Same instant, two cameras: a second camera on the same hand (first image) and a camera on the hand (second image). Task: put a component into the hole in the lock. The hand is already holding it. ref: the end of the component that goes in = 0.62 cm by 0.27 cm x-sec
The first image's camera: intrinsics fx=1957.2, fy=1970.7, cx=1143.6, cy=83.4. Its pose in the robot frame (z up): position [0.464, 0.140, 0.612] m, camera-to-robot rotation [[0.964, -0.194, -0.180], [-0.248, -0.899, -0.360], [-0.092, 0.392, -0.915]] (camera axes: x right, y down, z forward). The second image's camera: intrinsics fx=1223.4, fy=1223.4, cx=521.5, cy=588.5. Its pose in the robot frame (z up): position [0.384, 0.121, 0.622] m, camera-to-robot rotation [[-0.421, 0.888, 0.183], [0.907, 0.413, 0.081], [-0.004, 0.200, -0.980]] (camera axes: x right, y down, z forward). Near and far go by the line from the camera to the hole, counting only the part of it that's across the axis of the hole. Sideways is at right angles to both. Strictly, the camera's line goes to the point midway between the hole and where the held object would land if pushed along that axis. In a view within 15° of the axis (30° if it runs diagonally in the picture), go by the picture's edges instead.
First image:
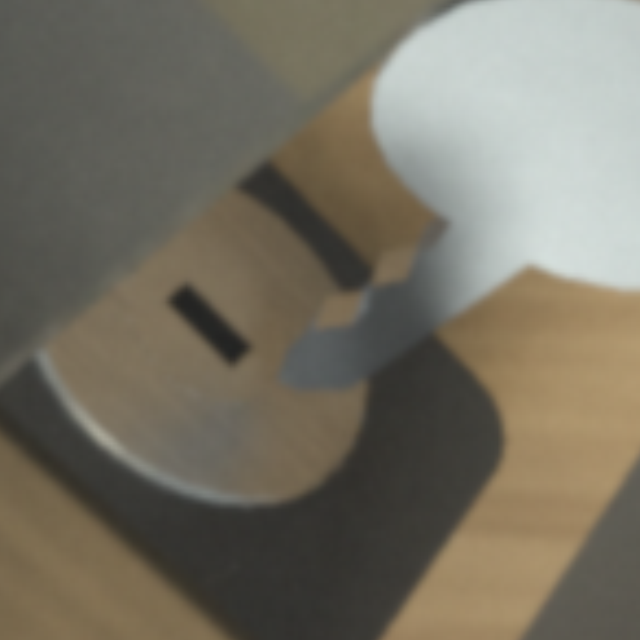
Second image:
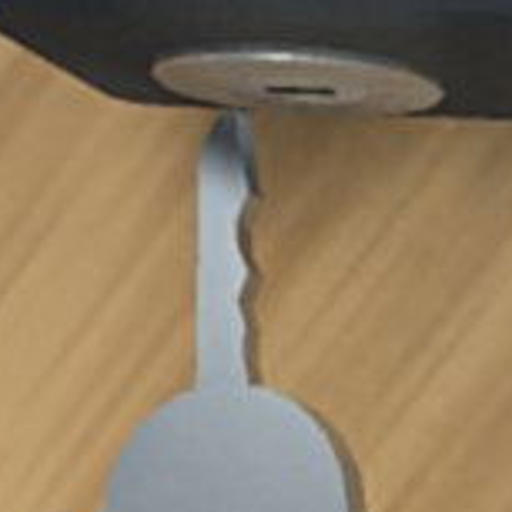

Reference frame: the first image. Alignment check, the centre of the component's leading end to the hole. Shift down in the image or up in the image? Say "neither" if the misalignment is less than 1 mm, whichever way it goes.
up

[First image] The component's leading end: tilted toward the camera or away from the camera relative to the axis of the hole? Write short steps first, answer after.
If it were straight, the component would be seen about 49° from end-on
It's seen about 34° from end-on
Its back end leans 49 - 34 = 15° toward the camera, so its leading end points away from the camera
So: away

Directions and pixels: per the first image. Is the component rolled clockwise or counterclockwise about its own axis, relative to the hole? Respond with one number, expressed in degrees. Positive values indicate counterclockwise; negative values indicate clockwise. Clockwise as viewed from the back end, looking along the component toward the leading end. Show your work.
Across its leading end, its midline runs from (282,364) to (306,375)
Matched to the hole, that would run from (284,360) to (303,379)
So it's rolled about 22° counterclockwise
So: +22
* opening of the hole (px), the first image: (208,325)
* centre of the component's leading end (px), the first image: (294,370)
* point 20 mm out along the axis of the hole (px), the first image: (401,179)
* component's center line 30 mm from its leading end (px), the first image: (530,196)
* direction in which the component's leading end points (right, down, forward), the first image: [-0.72, 0.44, 0.53]
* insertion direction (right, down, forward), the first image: [-0.79, 0.53, 0.31]
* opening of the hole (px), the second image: (300,90)
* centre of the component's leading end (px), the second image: (236,117)
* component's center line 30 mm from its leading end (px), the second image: (231,430)
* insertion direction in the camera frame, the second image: [0.04, -0.98, -0.20]
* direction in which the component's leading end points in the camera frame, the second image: [0.00, -1.00, 0.05]
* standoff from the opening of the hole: 2.7 mm
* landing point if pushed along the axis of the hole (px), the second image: (236,87)
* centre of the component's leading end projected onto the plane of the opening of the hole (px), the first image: (268,388)
